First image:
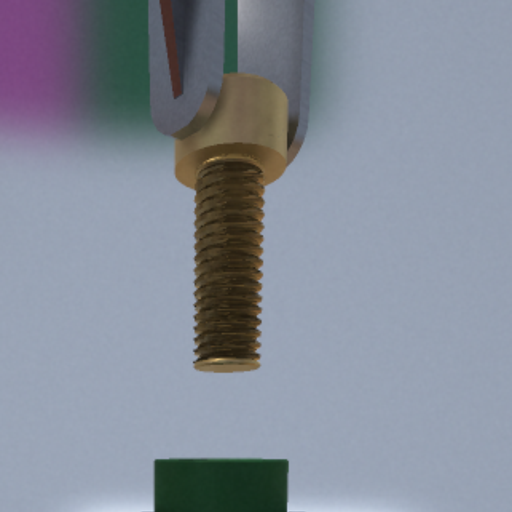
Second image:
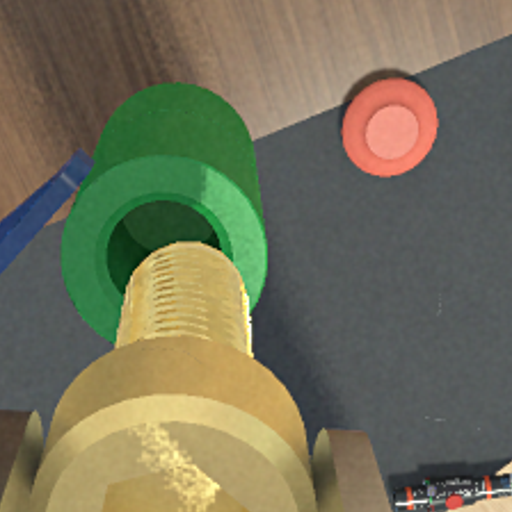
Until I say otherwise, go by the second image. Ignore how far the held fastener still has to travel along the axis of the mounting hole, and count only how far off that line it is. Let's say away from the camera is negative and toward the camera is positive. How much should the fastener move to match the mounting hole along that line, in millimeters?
-2.6 mm
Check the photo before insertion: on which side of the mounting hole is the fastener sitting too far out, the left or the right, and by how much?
The right, 4.6 mm
